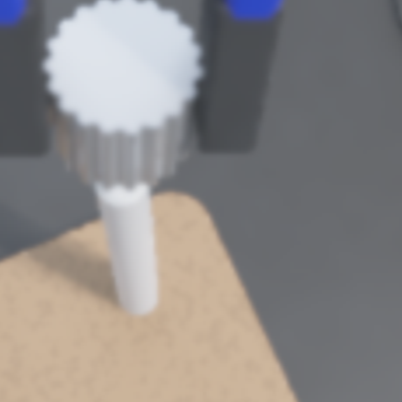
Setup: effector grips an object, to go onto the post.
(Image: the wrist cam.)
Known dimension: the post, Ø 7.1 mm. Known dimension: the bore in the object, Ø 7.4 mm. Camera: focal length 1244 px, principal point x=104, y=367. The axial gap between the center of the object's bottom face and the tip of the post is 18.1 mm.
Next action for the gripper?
Tilt the object's top 4° left and 6° closer to the camera, pivoting on its bottom. Shift the object 1.1 mm left and 0.8 mm farther from the camera. Then push it straight on.

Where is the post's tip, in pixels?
x=121, y=177

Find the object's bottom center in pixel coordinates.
x=122, y=129

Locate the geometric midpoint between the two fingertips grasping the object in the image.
x=122, y=114

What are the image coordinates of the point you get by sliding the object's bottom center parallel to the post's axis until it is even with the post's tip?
x=129, y=182

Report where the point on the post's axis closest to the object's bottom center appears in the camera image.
x=112, y=123
